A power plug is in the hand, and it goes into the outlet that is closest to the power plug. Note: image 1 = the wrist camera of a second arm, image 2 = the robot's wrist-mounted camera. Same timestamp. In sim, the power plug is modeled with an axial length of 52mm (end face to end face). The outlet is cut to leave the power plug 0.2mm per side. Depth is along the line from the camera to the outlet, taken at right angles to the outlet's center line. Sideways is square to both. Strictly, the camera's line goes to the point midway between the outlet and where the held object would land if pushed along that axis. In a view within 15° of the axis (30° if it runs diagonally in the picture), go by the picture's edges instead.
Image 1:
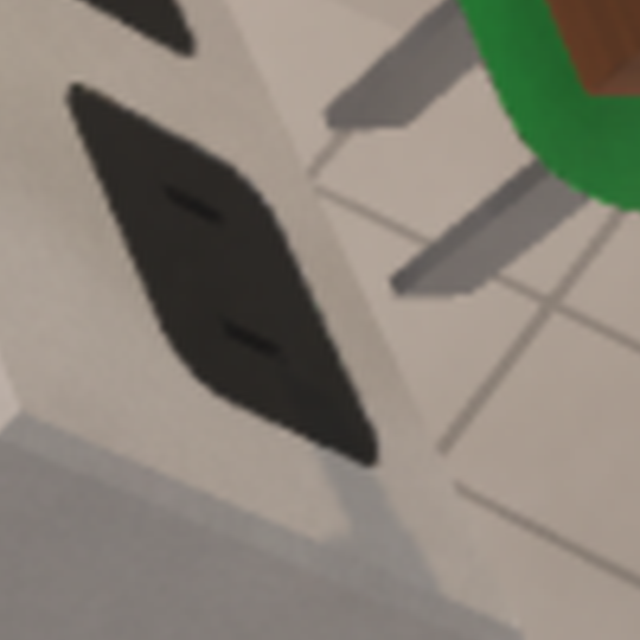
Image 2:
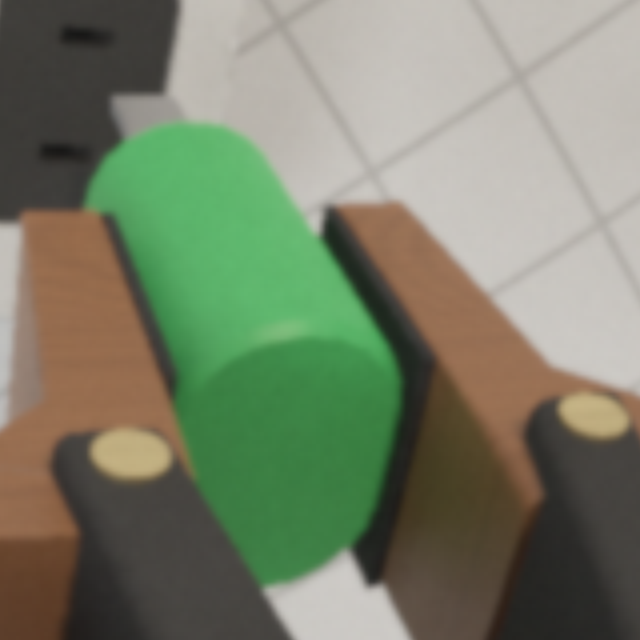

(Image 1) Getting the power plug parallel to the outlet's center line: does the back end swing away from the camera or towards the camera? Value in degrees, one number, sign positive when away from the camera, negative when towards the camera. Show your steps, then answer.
If it were straight, the power plug would be seen about 73° from end-on
It's seen about 52° from end-on
Its back end leans 73 - 52 = 21° towards the camera, so its tip points away from the camera
=> 21
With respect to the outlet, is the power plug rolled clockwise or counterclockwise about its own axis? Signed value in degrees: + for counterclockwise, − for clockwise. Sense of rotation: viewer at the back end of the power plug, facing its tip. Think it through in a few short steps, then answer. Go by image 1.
Across its tip, its midline runs from (355, 113) to (429, 300)
Matched to the outlet, that would run from (372, 115) to (413, 299)
So it's rolled about 11° counterclockwise
=> 11
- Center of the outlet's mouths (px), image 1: (224, 273)
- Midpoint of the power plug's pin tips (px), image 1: (392, 205)
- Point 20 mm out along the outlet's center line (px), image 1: (467, 74)
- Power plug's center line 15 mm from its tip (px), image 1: (552, 69)
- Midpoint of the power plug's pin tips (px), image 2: (136, 159)
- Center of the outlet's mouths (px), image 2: (77, 96)
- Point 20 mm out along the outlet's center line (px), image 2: (180, 142)
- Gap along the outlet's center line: 11.7 mm
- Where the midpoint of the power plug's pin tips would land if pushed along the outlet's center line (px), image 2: (79, 131)
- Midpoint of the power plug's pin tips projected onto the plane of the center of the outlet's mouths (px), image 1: (252, 318)
